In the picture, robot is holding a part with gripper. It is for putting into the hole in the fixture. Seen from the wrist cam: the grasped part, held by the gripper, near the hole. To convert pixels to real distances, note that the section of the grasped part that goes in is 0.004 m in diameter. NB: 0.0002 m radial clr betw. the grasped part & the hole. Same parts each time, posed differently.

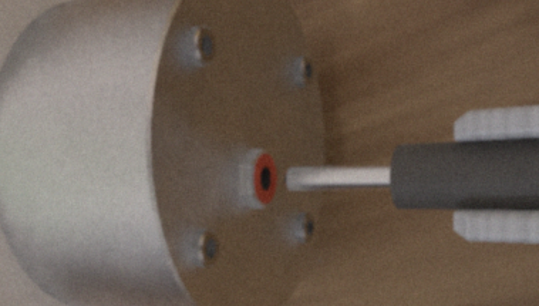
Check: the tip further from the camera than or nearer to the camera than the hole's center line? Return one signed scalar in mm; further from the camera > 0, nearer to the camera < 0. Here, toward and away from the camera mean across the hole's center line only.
0.1
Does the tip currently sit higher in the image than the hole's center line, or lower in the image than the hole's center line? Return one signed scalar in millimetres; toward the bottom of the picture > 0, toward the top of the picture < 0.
0.1
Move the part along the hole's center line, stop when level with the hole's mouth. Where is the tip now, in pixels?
(265, 179)

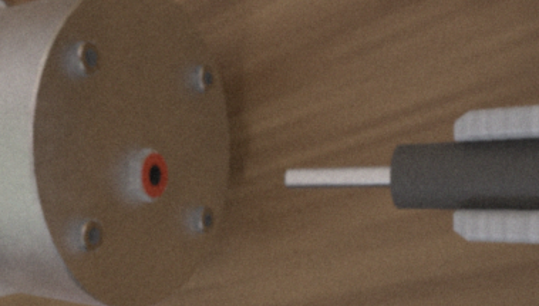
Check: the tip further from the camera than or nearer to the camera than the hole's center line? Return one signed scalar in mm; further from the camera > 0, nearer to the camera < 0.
0.9
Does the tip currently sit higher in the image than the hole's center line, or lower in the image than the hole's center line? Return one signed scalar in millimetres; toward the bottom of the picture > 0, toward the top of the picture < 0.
0.6
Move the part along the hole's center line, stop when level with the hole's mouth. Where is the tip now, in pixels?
(157, 178)

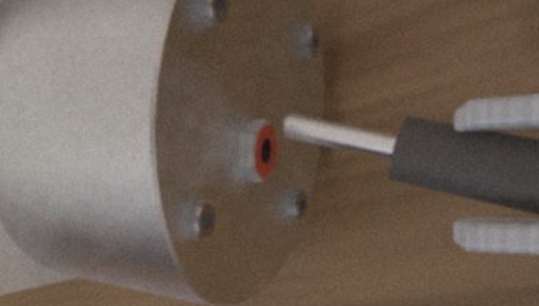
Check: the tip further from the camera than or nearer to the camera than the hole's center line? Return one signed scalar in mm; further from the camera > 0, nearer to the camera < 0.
0.7
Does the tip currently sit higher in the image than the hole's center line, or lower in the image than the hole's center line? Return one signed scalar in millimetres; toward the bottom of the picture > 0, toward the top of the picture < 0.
-4.5
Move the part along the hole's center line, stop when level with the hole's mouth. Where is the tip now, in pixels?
(269, 124)

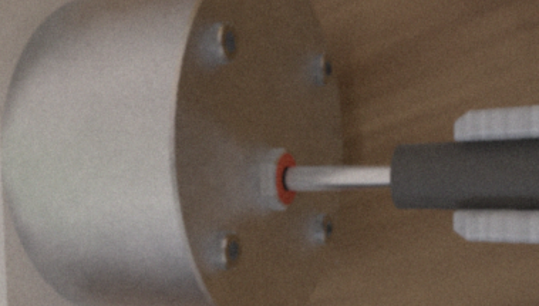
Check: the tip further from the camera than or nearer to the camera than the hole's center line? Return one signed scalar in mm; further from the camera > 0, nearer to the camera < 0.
0.0
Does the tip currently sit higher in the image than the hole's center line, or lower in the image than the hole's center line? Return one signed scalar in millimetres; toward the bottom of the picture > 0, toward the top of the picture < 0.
0.0
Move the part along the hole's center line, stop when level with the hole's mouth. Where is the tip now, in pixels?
(286, 178)

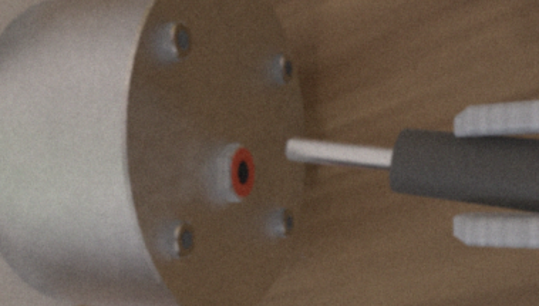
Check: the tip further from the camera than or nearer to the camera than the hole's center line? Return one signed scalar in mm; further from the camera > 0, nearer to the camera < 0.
0.5
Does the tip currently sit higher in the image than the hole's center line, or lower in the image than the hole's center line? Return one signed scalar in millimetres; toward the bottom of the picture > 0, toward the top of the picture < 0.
-3.9
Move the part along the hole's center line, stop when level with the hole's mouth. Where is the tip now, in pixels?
(243, 150)

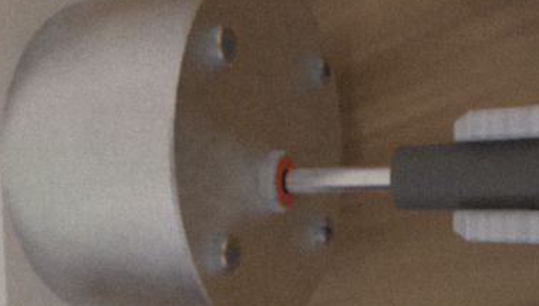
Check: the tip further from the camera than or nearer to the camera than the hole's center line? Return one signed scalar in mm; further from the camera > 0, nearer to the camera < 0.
0.1
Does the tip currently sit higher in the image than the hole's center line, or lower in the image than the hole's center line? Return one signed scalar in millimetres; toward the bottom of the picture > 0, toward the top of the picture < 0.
0.0
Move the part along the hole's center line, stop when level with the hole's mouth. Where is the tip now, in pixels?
(286, 181)

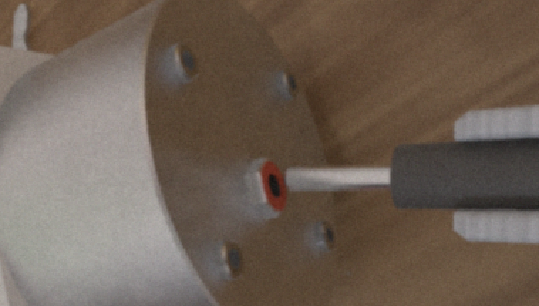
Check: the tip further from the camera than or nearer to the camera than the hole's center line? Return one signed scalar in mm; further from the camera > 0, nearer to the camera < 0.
1.1
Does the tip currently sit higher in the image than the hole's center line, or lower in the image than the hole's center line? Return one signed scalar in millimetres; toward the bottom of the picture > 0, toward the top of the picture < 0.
-0.5
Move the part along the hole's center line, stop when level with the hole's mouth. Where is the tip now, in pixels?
(276, 182)

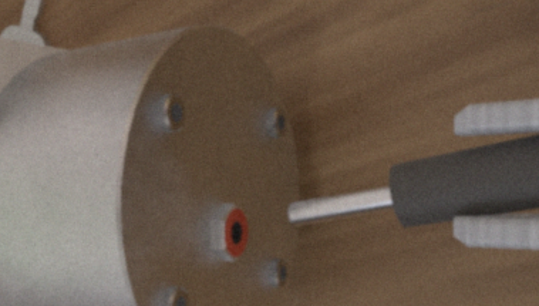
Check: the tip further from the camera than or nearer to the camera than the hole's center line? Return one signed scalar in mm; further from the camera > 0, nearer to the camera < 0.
-0.1
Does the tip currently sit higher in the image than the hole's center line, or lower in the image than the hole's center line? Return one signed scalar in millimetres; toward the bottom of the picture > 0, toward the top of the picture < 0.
-3.4
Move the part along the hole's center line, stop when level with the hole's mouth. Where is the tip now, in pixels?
(236, 213)
